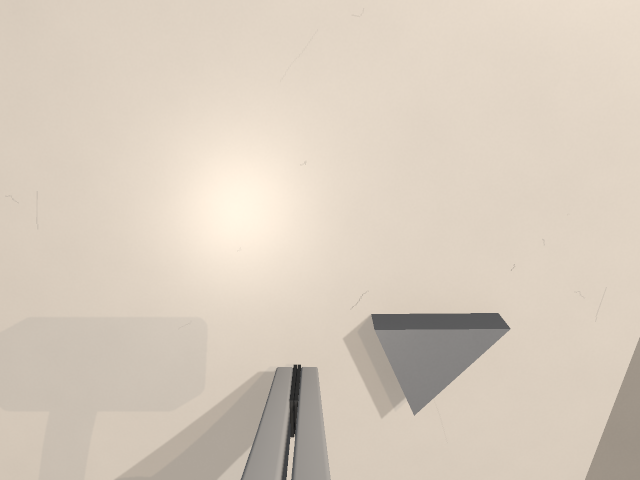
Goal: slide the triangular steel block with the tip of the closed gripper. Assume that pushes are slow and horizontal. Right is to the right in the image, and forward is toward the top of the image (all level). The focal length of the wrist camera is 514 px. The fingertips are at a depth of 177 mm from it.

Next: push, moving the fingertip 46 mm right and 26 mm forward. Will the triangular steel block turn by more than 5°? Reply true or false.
true

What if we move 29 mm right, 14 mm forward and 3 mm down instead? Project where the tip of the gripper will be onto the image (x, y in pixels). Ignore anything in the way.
(382, 338)

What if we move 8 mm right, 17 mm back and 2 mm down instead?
(321, 419)
